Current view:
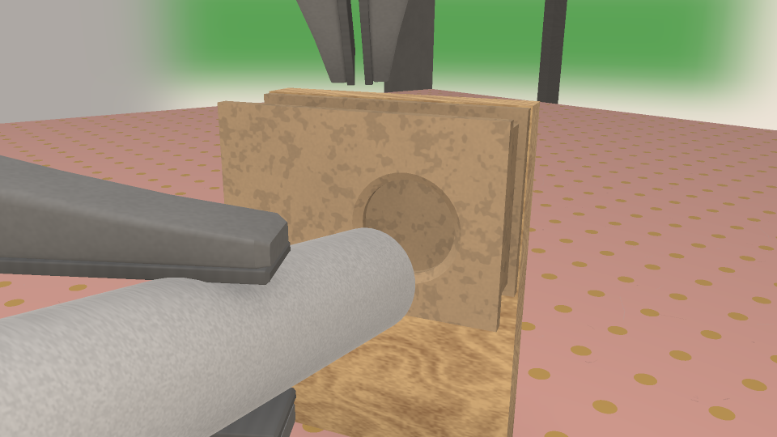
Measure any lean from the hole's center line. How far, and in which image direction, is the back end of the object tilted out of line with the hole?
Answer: 5° to the left
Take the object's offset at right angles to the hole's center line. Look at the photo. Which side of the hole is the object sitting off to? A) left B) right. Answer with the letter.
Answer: B
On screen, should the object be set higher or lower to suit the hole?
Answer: higher
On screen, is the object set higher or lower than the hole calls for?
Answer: lower
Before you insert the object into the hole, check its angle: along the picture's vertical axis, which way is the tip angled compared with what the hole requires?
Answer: Down
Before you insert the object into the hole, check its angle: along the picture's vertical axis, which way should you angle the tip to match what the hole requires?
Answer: Up
